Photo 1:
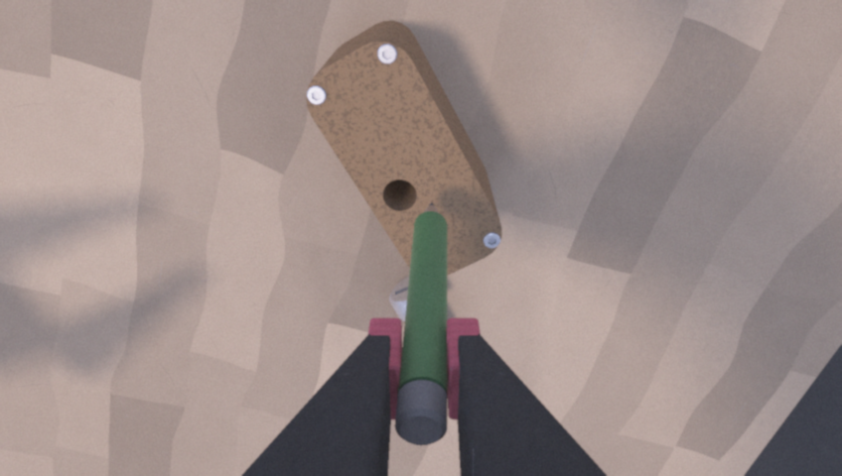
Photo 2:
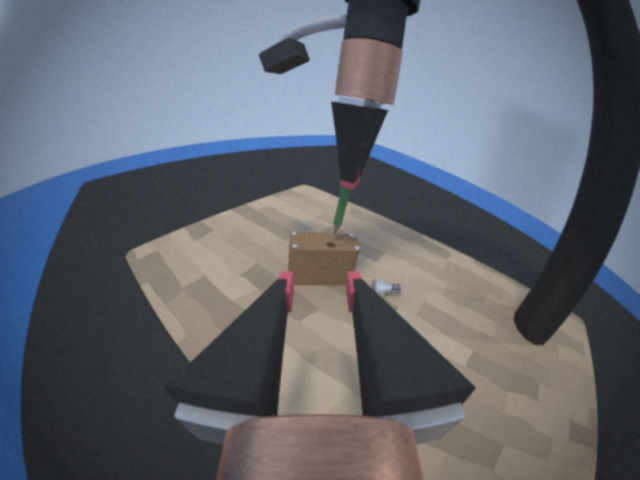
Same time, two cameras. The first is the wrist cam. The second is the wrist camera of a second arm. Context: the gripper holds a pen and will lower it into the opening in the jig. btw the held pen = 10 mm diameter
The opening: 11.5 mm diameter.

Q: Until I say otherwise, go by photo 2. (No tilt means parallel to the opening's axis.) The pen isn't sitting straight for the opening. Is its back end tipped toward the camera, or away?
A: Toward

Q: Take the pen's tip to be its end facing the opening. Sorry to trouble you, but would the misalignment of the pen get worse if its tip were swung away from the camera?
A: Yes

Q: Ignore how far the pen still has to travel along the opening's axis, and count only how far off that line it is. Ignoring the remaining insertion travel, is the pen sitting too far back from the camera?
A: Yes.

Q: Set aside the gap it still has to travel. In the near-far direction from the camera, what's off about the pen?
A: It's too far from the camera.

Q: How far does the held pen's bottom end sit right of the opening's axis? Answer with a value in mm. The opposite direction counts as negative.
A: 2
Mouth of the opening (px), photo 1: [399, 195]
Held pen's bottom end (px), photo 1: [431, 204]
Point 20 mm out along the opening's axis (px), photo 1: [397, 220]
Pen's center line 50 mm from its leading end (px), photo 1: [427, 295]
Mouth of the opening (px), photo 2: [331, 244]
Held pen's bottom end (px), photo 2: [334, 233]
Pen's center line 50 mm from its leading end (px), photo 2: [344, 196]
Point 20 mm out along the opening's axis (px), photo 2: [333, 230]
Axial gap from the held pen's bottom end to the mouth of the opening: 9 mm
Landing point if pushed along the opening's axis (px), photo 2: [333, 240]
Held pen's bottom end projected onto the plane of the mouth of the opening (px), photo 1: [431, 193]
